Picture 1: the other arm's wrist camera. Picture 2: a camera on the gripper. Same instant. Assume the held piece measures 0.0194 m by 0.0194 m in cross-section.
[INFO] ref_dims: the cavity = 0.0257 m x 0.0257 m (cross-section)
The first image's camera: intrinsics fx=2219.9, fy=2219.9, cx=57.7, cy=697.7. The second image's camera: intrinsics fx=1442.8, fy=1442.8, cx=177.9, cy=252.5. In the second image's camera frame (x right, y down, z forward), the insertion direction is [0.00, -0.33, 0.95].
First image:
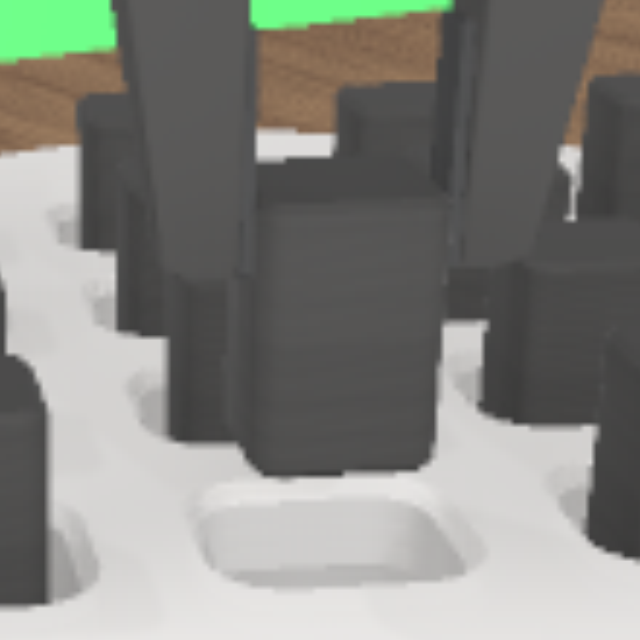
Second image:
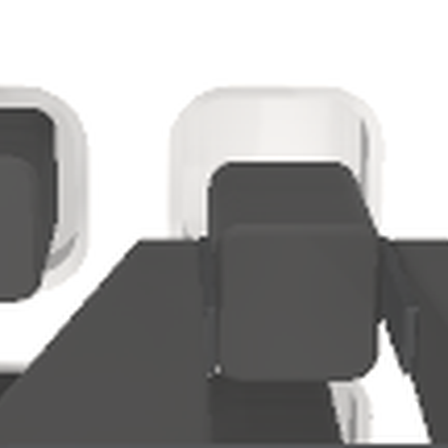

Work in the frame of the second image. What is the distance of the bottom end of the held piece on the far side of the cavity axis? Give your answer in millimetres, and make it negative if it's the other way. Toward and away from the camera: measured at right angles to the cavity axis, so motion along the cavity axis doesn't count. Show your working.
The second image: leading end at (281, 230), cavity at (275, 191)
The first image: leading end at (326, 444), cavity at (331, 528)
Let g be the gap along the axis, d the offset away from the second image's camera, and s the offset to the right in the second image
s ≈ -0.4 mm
In the second image it looks 5.1 mm out along the axis: 0.29 g + 0.96 d = 5.1
In the first image it looks 8.7 mm out along the axis: 0.92 g + 0.34 d - 0.18 s = 8.7
Solving: g = 8.3 mm, d = 2.8 mm
Final answer: 2.8
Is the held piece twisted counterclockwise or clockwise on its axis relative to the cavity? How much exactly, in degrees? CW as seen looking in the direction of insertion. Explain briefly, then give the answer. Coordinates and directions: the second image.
Across its leading end, its midline runs from (214, 230) to (347, 230)
Matched to the cavity, that would run from (214, 230) to (347, 230)
So it's rolled about 0°
Final answer: 0 degrees
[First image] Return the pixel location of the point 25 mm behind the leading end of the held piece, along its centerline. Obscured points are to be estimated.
(337, 210)
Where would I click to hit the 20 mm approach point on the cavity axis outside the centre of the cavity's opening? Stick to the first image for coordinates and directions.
(340, 347)
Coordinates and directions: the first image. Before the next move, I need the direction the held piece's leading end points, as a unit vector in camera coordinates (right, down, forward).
[0.01, 0.89, 0.46]
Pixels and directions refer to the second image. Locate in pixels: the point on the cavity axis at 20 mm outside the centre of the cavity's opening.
(285, 237)
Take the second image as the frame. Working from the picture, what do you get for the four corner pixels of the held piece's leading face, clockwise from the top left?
(215, 166), (349, 166), (344, 291), (214, 291)
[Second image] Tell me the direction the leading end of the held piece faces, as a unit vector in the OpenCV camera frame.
[0.00, -0.33, 0.95]
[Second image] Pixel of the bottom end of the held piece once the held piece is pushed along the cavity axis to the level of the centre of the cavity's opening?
(277, 211)
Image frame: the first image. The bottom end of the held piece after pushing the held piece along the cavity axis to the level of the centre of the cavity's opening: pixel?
(322, 518)
